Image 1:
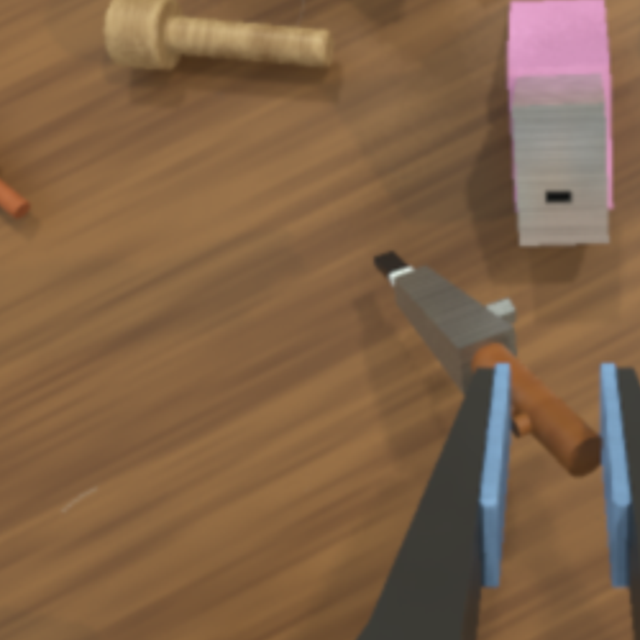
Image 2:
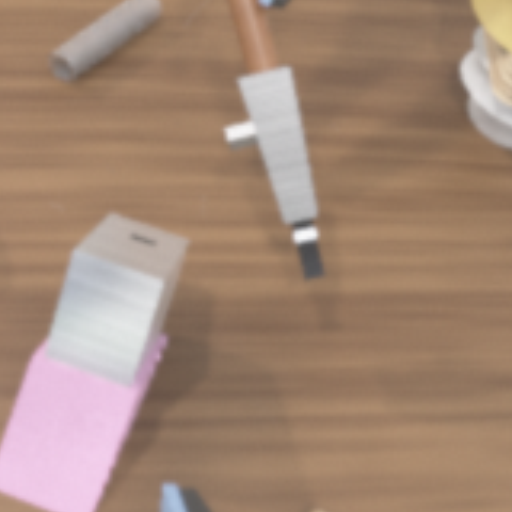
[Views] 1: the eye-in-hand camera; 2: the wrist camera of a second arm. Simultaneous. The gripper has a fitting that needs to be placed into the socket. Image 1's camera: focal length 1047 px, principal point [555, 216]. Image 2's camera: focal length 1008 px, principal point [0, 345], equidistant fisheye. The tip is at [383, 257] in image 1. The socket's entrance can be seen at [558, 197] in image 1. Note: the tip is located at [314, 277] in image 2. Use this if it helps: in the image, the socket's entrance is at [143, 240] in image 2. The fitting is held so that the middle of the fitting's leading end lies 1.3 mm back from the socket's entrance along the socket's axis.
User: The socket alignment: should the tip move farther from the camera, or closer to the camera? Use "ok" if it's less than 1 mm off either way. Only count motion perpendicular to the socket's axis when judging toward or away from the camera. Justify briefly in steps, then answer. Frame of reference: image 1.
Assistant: Image 1: tip at [383, 257], socket at [558, 197]
Image 2: tip at [314, 277], socket at [143, 240]
Let g be the gap along the axis, d the offset away from image 1's camera, and s the offset to the right in image 1
s ≈ -29.4 mm
In image 1 it looks 11.4 mm out along the axis: 0.35 g + 0.91 d + 0.2 s = 11.4
In image 2 it looks 3.2 mm out along the axis: 0.95 g + 0.29 d + 0.12 s = 3.2
Solving: g = 1.5 mm, d = 18.4 mm
Final answer: closer
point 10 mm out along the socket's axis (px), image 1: [558, 217]
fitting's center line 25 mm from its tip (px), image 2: [285, 152]
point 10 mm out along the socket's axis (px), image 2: [158, 191]
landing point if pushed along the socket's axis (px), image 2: [312, 283]
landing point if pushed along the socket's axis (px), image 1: [384, 254]
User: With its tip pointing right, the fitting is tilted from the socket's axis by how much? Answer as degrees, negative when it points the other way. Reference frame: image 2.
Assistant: 32
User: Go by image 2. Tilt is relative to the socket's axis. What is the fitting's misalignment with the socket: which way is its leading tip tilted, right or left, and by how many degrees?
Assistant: Right, 32 degrees
